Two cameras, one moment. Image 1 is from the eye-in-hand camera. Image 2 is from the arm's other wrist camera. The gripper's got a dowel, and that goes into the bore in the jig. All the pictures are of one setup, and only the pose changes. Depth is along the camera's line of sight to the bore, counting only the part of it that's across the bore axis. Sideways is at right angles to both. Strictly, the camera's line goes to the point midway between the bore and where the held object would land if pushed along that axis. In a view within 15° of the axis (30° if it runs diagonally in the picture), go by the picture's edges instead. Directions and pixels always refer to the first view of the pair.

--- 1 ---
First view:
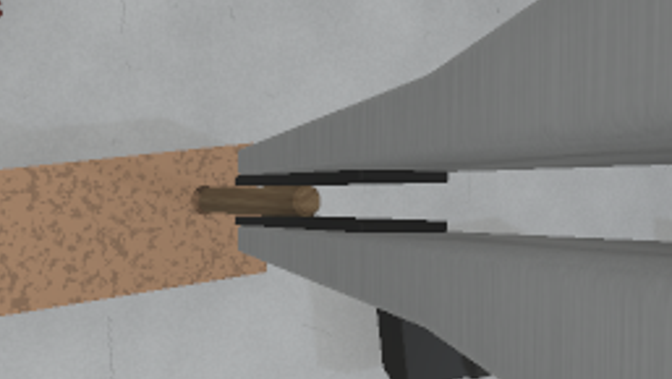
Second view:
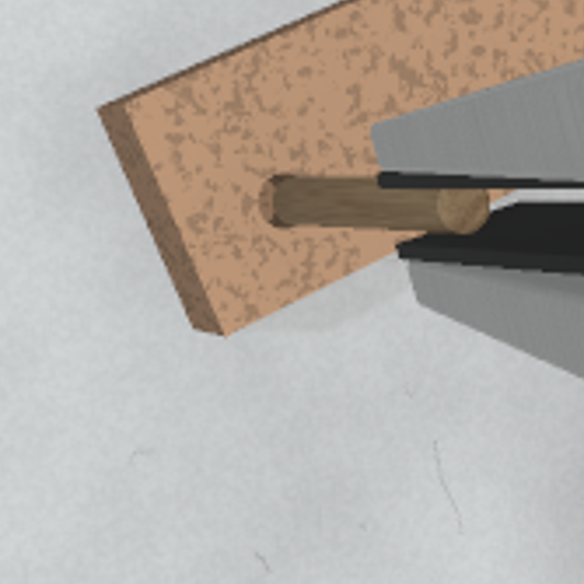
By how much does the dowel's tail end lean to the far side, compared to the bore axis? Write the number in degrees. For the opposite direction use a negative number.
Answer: 0.0
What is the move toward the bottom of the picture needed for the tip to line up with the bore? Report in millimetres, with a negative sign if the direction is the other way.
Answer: 0

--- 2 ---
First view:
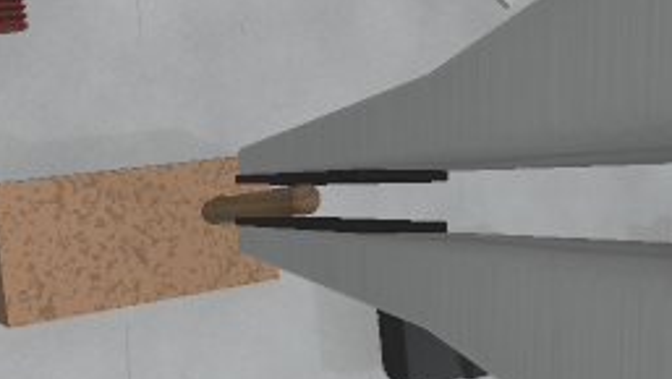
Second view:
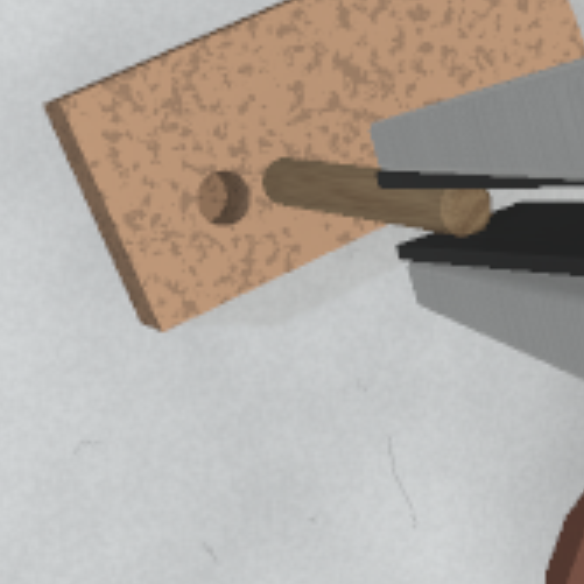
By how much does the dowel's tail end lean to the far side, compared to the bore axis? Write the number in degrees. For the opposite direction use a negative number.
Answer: -5.0
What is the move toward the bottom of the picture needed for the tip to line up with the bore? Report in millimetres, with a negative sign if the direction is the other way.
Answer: -1

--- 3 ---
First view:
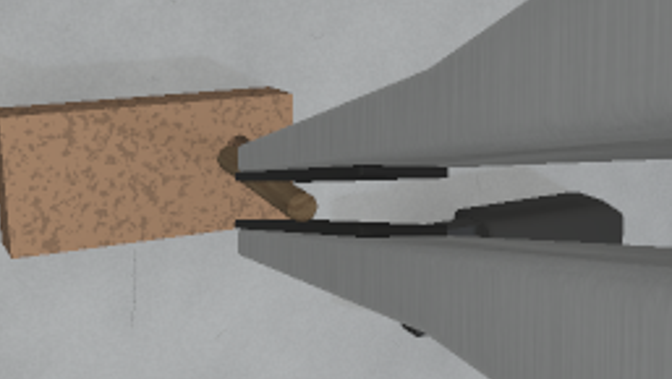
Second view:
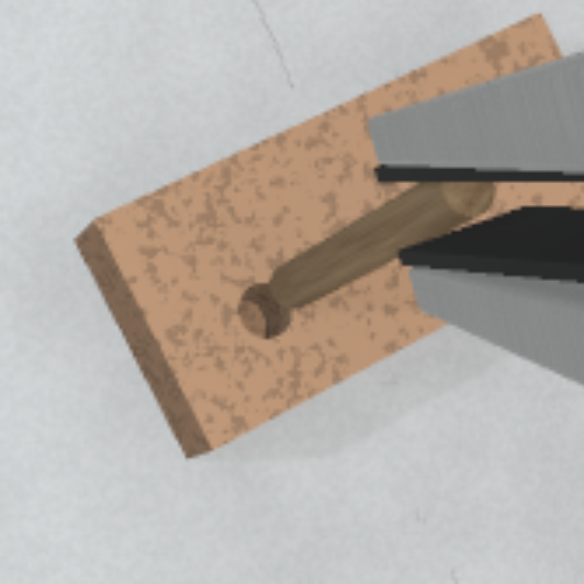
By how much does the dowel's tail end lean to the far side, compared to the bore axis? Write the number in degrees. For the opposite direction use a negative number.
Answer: -4.7
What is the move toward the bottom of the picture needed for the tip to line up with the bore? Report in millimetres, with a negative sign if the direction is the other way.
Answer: -2

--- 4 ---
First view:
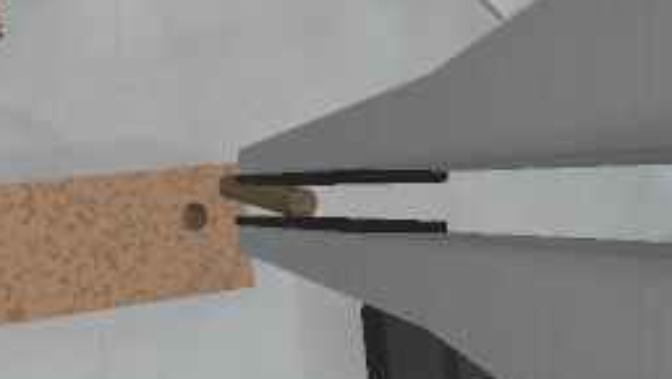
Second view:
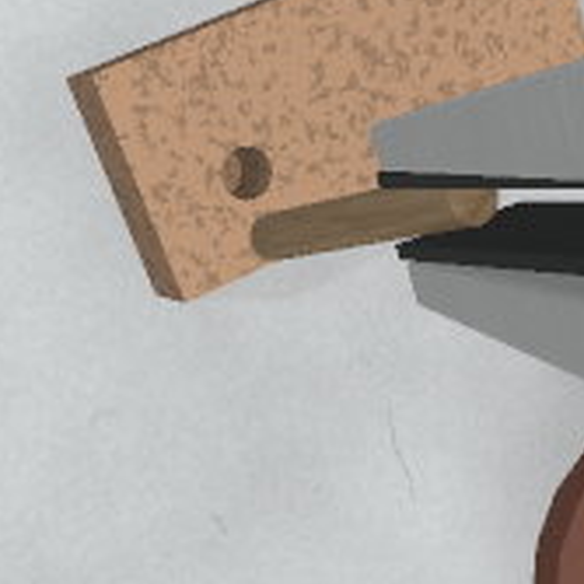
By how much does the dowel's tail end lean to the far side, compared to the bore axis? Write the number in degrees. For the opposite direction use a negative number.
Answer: -7.1
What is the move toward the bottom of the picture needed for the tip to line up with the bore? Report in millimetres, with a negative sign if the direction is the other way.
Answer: 5

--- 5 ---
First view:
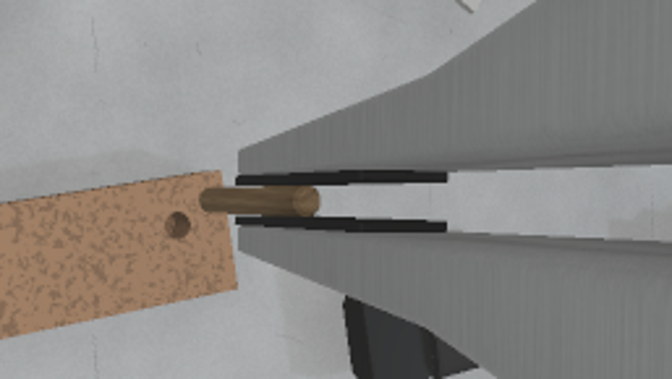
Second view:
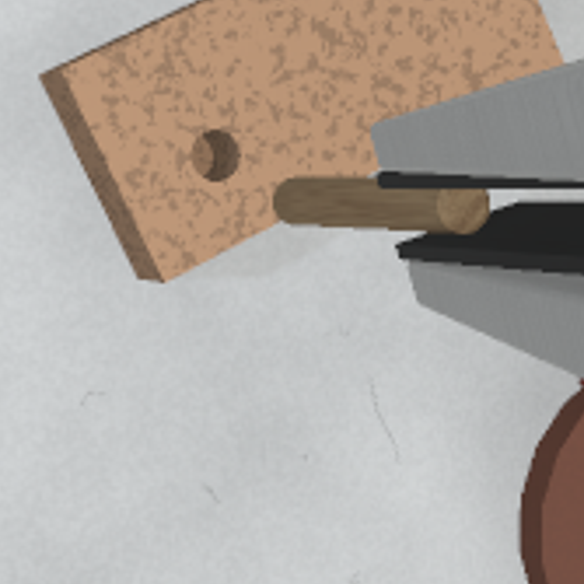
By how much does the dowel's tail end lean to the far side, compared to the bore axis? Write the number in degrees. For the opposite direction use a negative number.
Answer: 0.0
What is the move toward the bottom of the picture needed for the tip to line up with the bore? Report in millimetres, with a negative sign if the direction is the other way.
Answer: 5

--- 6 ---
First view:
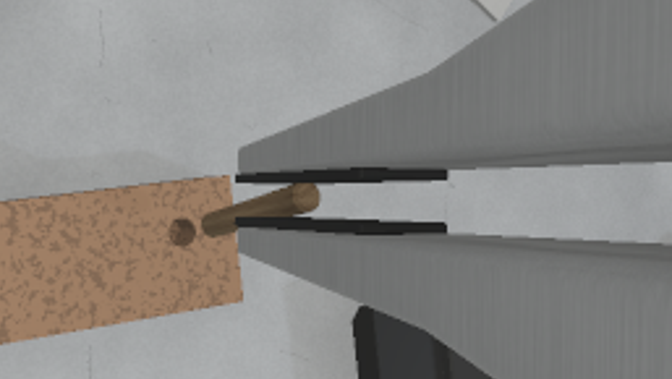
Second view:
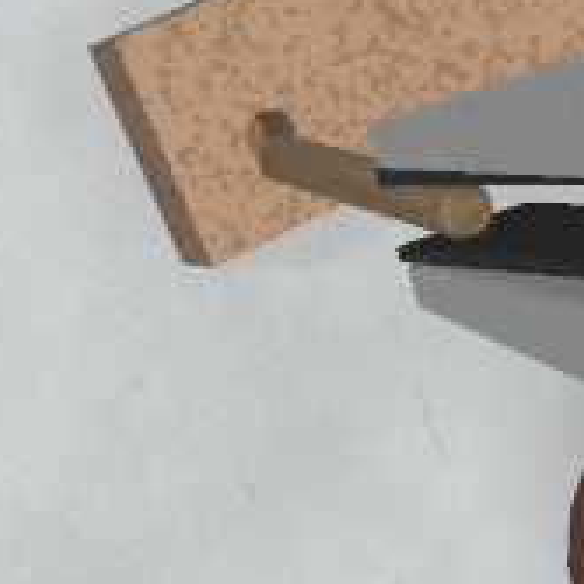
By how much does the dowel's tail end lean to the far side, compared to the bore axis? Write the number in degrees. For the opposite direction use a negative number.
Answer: -1.1
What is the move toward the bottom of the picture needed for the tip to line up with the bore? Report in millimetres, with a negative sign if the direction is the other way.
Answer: 2
